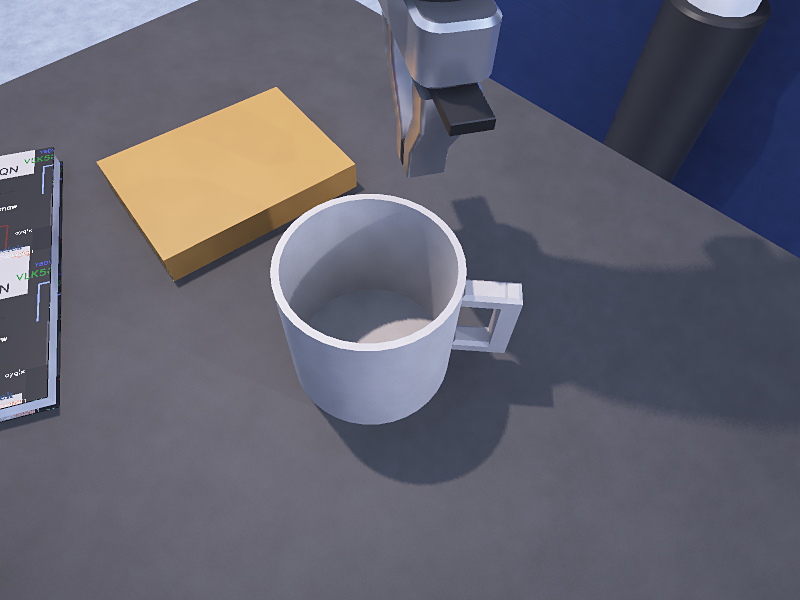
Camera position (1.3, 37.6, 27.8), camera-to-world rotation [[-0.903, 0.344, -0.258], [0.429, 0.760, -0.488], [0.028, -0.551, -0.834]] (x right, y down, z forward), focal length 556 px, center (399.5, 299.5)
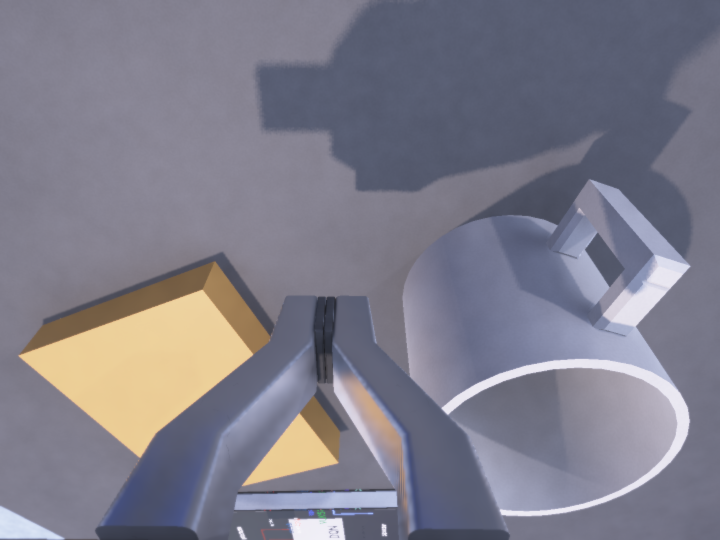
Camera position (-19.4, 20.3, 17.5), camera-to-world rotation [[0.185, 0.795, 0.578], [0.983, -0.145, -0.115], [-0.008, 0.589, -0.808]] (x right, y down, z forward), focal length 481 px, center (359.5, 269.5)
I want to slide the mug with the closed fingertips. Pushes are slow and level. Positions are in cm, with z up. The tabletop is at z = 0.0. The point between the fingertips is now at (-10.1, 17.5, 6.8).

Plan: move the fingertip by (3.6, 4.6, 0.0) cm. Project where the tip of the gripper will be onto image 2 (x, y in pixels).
(487, 385)

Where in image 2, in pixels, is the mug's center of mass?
(519, 337)

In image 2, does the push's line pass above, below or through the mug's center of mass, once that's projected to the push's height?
Through it

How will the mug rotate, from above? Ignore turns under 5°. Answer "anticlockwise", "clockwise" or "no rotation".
no rotation
